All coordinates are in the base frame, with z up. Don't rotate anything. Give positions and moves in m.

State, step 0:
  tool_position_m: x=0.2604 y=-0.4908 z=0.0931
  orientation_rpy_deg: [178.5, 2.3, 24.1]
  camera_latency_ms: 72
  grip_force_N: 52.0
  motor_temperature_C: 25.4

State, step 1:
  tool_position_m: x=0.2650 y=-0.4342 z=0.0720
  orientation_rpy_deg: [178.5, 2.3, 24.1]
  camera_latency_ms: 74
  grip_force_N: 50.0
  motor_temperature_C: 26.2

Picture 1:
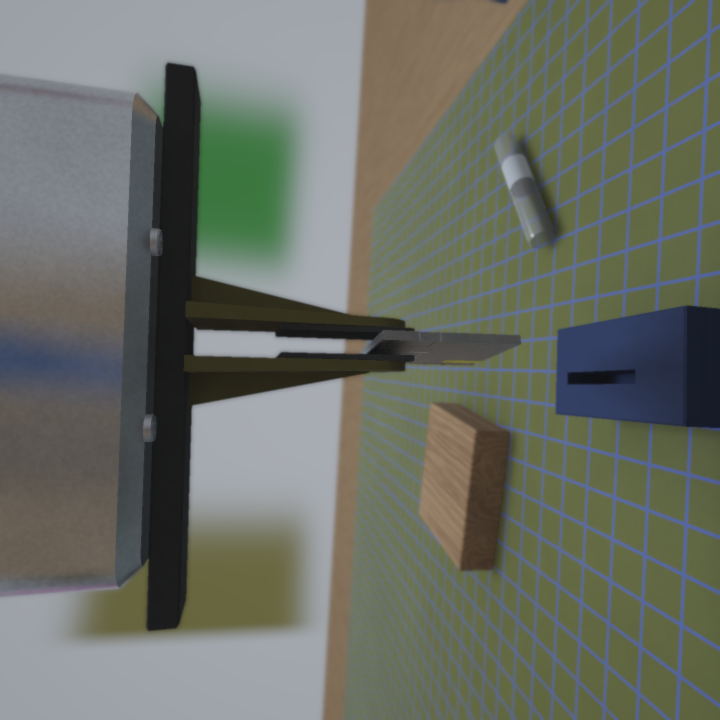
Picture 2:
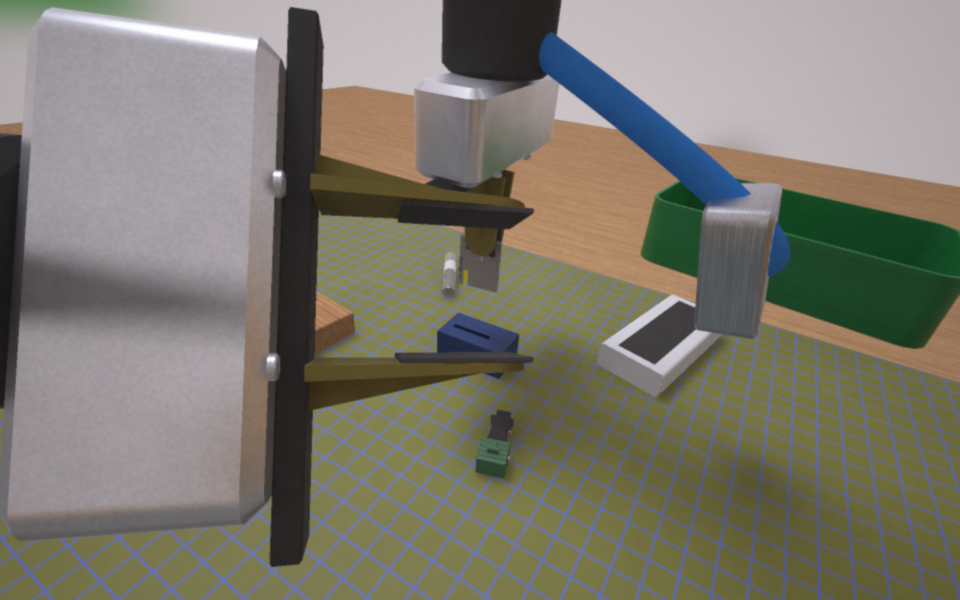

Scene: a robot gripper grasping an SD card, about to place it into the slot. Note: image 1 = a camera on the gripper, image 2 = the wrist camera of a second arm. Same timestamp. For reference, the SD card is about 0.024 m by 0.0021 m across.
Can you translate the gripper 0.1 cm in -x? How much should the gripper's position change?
x=-0.0010 y=0.0000 z=0.0000
